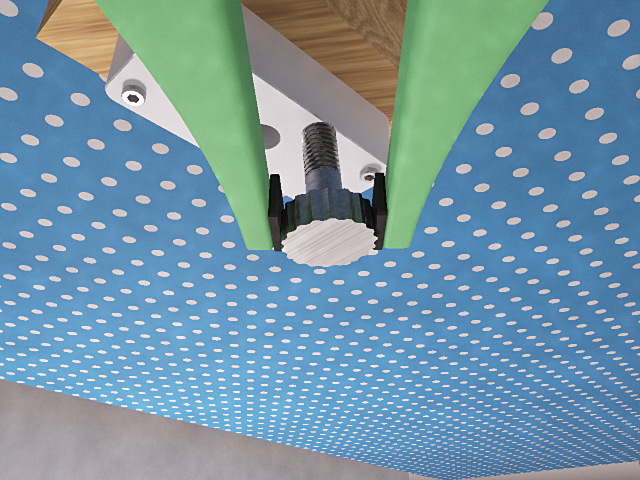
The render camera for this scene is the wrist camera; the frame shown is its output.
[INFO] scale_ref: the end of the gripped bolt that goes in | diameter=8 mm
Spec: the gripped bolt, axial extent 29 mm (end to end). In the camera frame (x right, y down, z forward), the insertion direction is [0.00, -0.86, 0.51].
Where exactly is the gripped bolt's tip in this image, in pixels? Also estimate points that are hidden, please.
x=318, y=132
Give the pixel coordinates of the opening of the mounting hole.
x=261, y=137
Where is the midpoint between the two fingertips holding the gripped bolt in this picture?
x=328, y=231
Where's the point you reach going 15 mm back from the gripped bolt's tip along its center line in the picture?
x=323, y=187
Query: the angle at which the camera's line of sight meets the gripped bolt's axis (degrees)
49
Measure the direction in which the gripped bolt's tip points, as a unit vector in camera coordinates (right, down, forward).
[-0.07, -0.86, 0.51]
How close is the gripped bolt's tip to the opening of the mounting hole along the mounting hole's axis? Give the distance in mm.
4 mm
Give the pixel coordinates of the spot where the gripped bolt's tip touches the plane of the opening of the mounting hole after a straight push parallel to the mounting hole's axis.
x=318, y=120
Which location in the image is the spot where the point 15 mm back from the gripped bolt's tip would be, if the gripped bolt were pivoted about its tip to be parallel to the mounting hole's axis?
x=318, y=187
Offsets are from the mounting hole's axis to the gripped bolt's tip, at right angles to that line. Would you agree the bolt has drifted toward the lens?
Yes
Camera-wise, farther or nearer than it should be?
Nearer
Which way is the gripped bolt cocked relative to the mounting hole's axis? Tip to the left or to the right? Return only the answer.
Left
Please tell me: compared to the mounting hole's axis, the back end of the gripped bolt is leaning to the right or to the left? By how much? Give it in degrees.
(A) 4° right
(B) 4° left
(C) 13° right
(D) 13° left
A
